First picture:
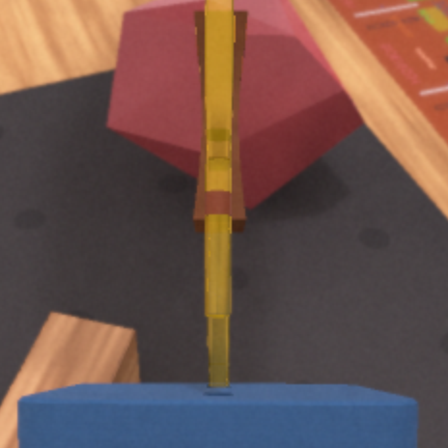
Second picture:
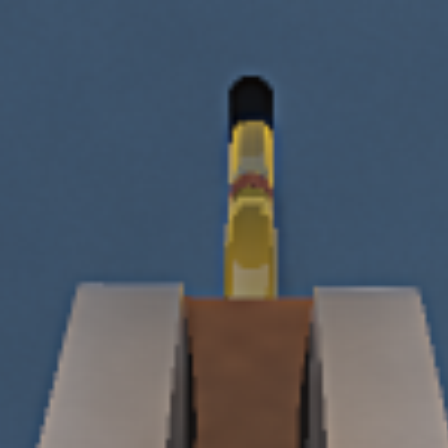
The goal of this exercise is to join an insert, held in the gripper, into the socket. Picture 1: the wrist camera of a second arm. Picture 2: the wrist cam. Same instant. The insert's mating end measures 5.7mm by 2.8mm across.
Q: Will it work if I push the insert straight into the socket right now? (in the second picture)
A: Yes. It's lined up and straight, so slide it straight in.
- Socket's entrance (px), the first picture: (218, 394)
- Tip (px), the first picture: (217, 316)
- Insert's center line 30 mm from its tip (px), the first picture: (219, 23)
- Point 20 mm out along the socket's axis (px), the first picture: (219, 205)
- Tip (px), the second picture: (251, 157)
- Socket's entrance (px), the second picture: (250, 116)
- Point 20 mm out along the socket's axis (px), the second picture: (248, 221)
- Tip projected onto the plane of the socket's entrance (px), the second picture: (252, 116)
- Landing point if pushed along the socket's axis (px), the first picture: (216, 394)
